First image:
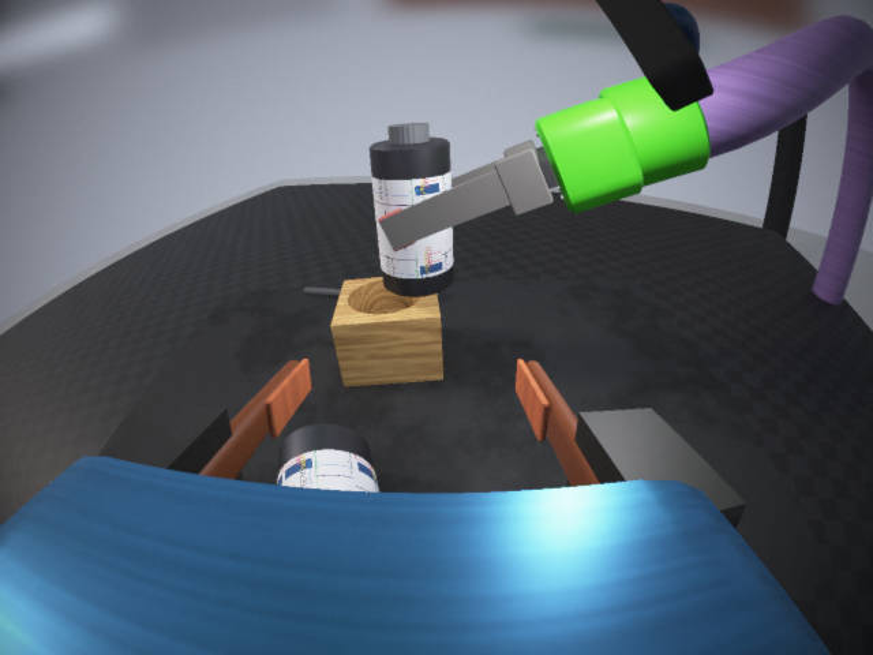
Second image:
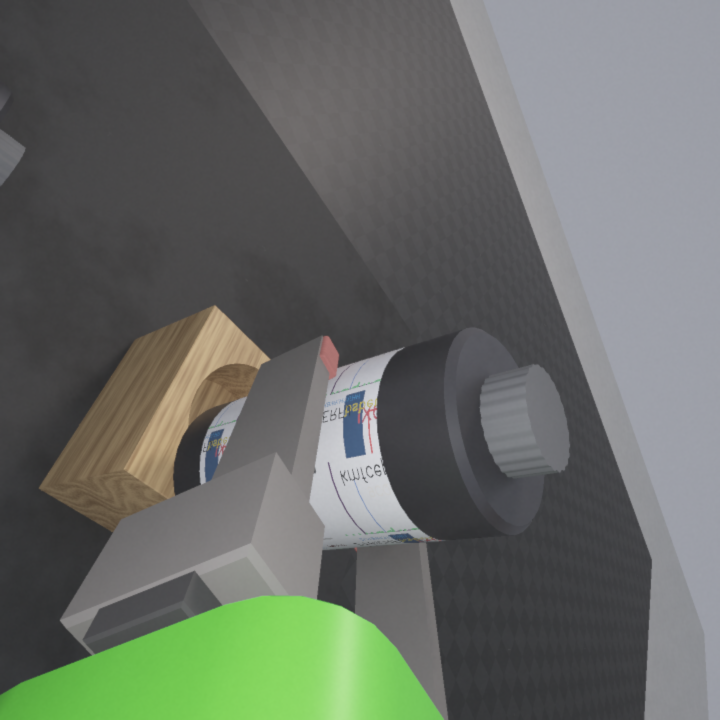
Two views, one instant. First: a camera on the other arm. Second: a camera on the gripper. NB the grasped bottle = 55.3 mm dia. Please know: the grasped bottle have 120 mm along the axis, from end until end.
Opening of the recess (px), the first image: (384, 295)
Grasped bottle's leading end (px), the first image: (418, 281)
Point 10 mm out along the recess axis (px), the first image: (383, 284)
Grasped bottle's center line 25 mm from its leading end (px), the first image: (416, 252)
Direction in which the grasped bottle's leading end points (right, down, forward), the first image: [0.04, 0.83, 0.56]
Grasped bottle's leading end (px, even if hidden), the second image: (234, 478)
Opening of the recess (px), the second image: (248, 434)
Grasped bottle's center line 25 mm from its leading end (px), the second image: (281, 469)
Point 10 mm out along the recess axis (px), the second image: (265, 431)
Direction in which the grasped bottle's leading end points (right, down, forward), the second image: [-0.78, 0.25, 0.57]
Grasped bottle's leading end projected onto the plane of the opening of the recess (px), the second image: (209, 482)
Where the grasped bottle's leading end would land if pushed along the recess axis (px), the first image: (419, 297)
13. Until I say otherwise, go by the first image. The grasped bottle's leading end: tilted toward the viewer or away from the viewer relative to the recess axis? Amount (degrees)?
Away, 2 degrees
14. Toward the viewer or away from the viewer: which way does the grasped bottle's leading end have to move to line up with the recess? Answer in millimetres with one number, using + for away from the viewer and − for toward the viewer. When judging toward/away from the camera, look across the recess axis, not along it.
+9.8
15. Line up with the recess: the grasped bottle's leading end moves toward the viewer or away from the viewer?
Away
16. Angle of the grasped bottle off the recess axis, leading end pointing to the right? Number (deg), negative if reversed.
0
